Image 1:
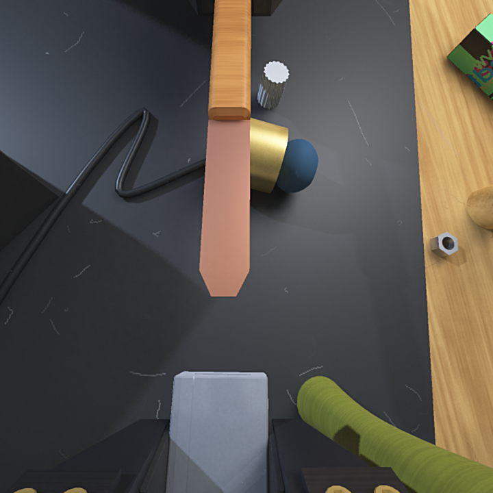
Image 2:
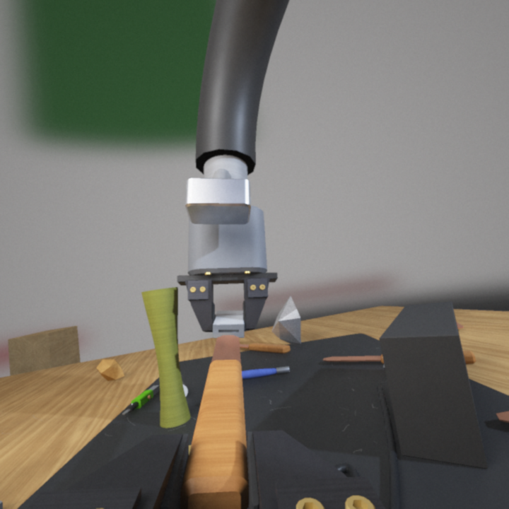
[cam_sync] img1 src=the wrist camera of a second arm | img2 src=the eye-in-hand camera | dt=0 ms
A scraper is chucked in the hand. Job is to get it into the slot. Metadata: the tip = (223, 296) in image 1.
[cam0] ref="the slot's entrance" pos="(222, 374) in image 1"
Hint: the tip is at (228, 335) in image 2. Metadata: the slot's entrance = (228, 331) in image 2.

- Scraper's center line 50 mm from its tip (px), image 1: (228, 155)
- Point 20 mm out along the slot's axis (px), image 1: (224, 302)
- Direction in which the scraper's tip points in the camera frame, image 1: [-0.01, 0.95, -0.31]
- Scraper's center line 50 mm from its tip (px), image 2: (226, 358)
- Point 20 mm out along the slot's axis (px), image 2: (227, 337)
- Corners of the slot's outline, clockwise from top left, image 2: (218, 329), (238, 329), (238, 332), (218, 332)
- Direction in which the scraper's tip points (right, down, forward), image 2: [-0.07, 0.02, 1.00]
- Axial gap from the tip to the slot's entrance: 21.6 mm
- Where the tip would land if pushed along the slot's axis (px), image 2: (229, 328)
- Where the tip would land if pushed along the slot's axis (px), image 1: (220, 374)
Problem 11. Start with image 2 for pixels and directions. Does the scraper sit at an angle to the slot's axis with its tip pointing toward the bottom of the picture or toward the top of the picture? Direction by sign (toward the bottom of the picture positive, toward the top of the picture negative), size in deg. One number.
0
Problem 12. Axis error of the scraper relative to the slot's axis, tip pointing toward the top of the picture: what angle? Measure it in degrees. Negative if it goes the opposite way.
0
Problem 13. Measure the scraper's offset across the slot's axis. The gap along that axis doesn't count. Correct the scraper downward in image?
Yes
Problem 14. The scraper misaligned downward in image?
No
